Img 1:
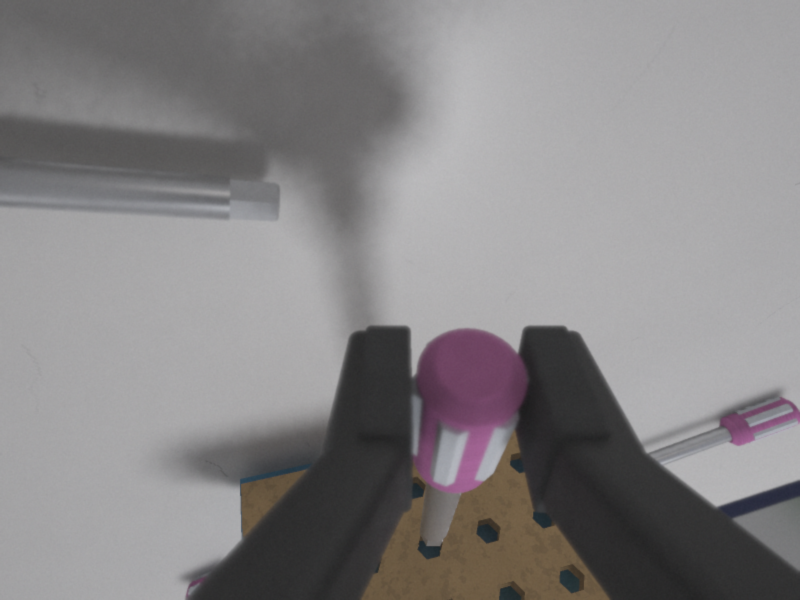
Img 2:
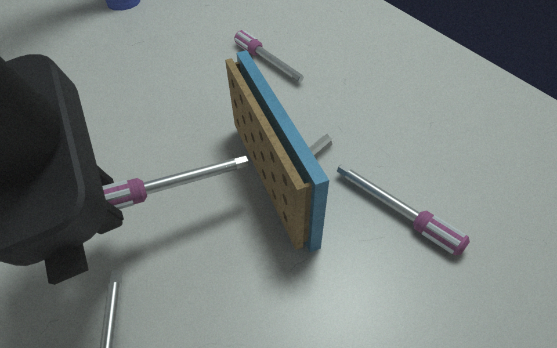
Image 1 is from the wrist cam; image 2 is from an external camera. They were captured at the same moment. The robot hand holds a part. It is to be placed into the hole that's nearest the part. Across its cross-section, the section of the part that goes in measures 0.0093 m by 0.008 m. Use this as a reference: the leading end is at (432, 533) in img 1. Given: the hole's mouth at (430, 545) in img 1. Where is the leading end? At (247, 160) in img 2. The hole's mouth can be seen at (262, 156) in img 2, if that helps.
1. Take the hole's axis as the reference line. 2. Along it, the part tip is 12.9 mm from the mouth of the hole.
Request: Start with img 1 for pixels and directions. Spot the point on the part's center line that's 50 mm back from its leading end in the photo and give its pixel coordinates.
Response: (442, 492)
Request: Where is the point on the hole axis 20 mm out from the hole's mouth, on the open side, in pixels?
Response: (434, 525)
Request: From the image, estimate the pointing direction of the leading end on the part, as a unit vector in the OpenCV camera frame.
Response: [0.00, 0.60, 0.80]
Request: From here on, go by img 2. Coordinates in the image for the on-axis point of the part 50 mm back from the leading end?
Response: (183, 178)
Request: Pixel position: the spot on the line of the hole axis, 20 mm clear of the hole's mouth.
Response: (238, 163)
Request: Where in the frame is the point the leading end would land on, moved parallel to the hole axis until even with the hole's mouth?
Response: (262, 156)
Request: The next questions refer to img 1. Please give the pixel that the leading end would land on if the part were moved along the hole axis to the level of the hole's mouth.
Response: (430, 546)
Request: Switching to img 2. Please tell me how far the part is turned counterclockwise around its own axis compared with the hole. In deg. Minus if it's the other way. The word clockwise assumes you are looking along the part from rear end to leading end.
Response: -14
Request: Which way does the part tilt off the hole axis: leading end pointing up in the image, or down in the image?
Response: Down
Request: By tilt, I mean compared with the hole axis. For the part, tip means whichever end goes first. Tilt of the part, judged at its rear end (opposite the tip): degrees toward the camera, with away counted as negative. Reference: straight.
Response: 7°
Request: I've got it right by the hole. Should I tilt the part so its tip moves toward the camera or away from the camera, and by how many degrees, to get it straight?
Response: Tip toward the camera, 7°
